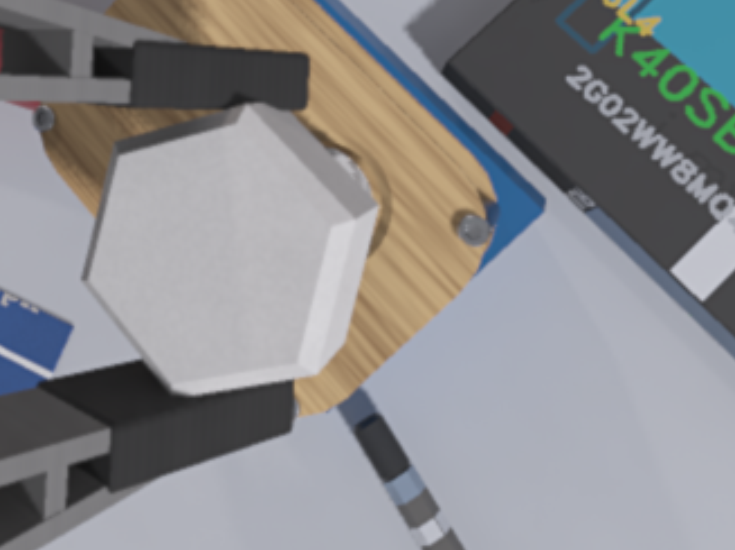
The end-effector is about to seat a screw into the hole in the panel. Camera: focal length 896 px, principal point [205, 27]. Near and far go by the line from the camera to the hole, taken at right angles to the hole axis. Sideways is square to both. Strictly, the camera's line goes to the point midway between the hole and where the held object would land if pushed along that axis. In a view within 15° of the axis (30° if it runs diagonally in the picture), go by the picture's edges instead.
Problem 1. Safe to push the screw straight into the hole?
Yes. It's lined up and straight, so push it straight in.
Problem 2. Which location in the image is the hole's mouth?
[321, 201]
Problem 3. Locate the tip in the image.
[317, 202]
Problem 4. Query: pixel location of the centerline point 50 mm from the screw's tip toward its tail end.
[207, 252]
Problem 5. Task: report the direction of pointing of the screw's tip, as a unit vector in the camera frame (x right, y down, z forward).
[0.37, 0.06, 0.93]
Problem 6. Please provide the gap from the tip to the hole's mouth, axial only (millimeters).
2.6 mm
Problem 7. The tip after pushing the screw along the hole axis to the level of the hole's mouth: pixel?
[321, 200]
